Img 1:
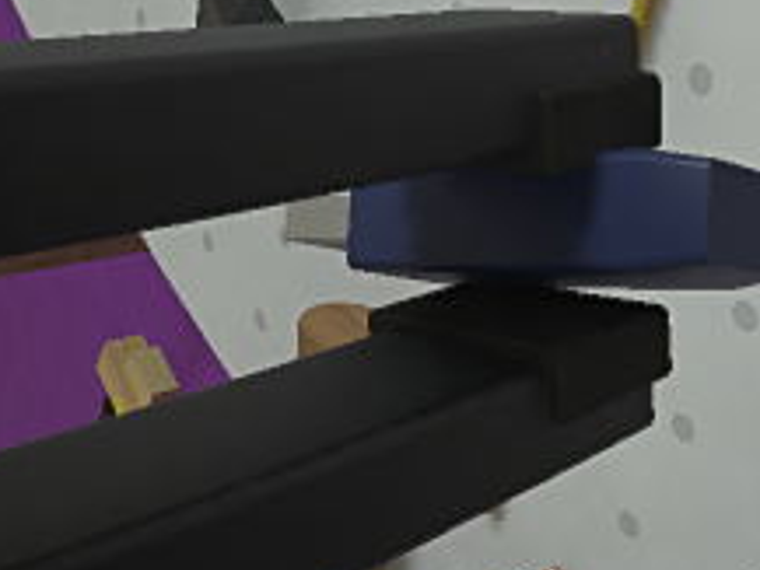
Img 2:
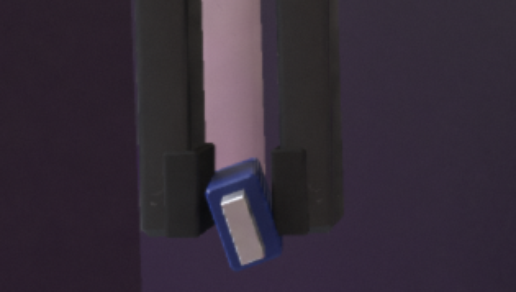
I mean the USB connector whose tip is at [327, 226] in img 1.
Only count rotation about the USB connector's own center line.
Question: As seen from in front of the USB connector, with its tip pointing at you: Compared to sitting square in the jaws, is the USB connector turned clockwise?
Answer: no
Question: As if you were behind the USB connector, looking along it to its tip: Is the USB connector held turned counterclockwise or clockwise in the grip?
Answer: clockwise
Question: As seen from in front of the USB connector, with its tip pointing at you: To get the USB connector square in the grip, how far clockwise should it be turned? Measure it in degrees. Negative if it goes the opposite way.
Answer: 17.5
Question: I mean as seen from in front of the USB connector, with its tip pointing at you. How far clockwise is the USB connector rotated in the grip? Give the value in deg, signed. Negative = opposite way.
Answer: -17.5
